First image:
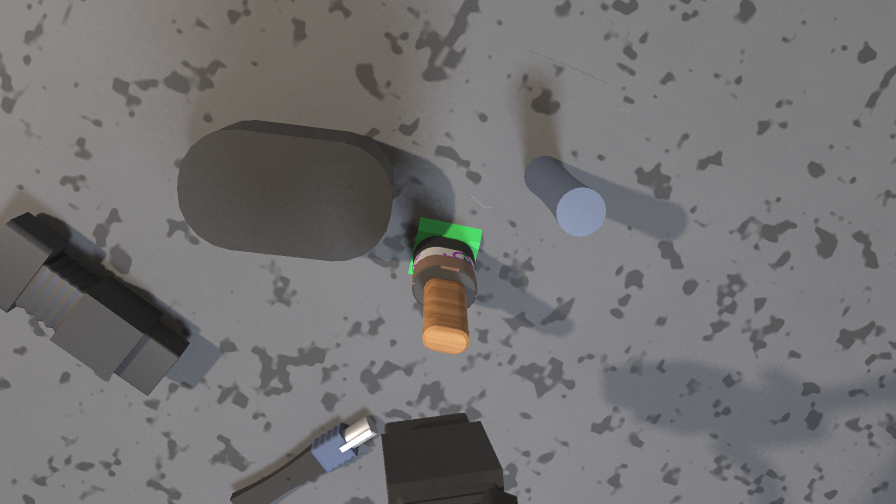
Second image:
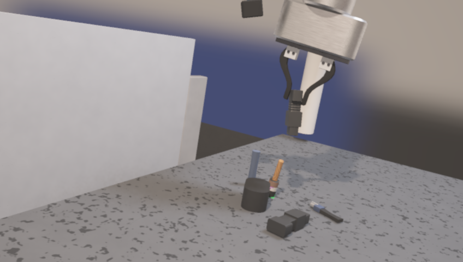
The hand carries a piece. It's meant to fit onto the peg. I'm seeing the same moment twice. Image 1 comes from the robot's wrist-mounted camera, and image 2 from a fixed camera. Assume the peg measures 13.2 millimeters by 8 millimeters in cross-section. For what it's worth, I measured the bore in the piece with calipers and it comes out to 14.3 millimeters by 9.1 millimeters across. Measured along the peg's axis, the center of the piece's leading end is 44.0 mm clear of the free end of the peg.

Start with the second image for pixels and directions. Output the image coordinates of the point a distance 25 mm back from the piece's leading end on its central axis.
(293,118)

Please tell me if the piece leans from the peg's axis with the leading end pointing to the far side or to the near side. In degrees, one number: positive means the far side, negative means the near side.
-4

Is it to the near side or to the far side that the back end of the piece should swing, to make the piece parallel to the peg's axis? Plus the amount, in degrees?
4° to the near side

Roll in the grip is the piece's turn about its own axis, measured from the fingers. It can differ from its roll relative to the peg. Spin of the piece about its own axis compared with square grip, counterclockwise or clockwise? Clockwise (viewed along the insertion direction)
Counterclockwise

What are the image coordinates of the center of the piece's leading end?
(292,134)

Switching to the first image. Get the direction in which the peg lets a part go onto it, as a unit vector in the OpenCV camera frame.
[-0.01, -0.38, 0.92]

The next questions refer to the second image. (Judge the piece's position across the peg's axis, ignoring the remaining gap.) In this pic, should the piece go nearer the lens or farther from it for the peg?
Farther

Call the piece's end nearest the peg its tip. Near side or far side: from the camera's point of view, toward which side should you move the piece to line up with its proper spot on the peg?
Far side

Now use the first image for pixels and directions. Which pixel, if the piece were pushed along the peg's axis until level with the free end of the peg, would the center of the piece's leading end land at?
(429,346)

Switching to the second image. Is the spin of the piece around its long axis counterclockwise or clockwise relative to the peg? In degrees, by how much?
17° counterclockwise

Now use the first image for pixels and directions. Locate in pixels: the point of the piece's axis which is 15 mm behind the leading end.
(436,475)

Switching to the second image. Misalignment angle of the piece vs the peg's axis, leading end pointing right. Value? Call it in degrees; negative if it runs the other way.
+14

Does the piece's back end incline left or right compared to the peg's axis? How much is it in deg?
14° left

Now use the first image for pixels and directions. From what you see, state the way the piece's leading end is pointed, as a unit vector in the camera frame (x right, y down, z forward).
[-0.14, -0.17, 0.98]

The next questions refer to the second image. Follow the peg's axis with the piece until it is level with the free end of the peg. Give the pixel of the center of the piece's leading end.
(282,161)

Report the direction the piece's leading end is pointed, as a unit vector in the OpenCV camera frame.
[-0.07, 0.99, 0.11]

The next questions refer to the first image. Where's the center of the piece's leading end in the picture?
(427,445)

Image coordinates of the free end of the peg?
(445,341)

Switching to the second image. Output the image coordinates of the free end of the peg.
(281,160)

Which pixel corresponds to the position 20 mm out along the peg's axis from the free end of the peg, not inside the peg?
(285,148)
